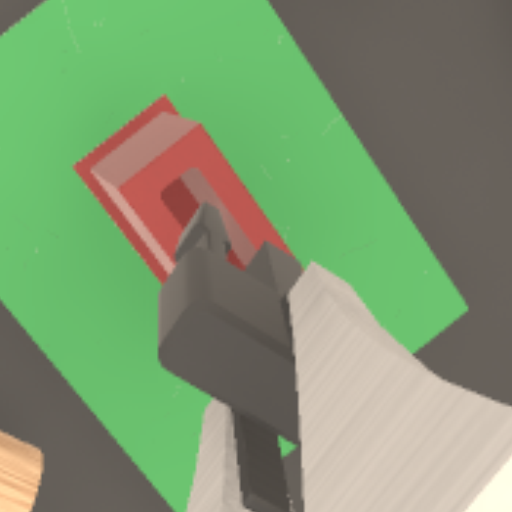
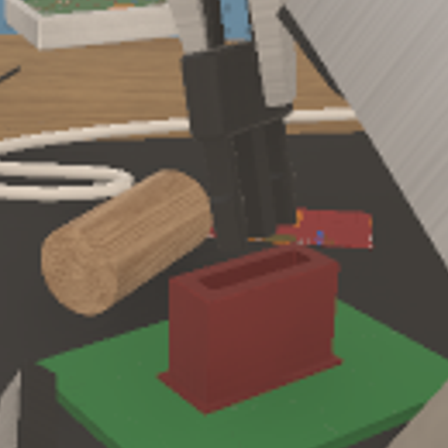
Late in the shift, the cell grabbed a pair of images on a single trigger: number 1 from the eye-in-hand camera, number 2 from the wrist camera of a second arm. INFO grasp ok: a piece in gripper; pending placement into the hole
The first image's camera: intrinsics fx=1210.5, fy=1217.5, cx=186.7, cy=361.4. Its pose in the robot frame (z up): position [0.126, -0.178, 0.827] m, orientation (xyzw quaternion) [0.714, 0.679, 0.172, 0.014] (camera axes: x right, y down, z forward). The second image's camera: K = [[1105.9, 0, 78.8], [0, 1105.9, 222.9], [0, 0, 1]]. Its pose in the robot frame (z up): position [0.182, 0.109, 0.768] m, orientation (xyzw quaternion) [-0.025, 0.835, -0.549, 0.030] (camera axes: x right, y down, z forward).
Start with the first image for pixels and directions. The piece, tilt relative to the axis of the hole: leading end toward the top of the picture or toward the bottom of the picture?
Up
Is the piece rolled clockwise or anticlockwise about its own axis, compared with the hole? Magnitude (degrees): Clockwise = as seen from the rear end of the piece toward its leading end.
22 degrees anticlockwise
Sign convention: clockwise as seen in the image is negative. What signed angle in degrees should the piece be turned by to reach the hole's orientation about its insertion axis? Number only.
-22
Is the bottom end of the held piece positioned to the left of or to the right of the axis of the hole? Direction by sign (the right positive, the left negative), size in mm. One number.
3
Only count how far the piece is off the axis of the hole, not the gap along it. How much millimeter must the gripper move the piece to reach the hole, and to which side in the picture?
3 mm to the left
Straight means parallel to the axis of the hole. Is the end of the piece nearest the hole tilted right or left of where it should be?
right
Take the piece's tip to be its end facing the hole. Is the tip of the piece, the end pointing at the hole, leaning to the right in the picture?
Yes
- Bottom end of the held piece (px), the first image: (269, 267)
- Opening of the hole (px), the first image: (234, 259)
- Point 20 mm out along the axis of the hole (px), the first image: (273, 285)
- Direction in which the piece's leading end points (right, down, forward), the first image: [-0.02, -0.41, 0.91]
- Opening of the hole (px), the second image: (255, 269)
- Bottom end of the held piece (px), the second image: (259, 237)
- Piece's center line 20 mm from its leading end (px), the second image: (248, 152)
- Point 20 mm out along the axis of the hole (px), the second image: (258, 191)
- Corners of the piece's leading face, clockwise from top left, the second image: (217, 251), (274, 223), (298, 223), (242, 252)
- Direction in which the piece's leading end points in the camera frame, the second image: [0.16, 0.97, 0.18]
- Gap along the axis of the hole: 10 mm
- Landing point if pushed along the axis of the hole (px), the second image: (257, 274)
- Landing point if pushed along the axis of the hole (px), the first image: (251, 255)
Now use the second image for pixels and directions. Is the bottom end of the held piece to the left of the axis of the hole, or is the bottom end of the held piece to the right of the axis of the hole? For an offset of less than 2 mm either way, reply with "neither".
neither
